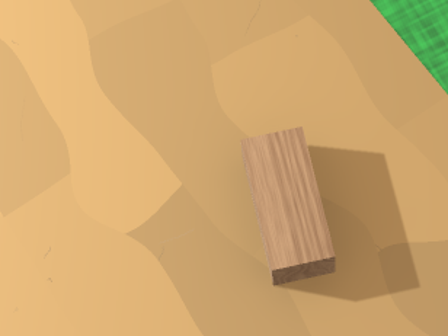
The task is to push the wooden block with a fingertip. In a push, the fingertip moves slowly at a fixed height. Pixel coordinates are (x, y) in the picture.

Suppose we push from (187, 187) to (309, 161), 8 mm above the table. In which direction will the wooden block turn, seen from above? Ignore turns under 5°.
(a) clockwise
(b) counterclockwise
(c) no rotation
a
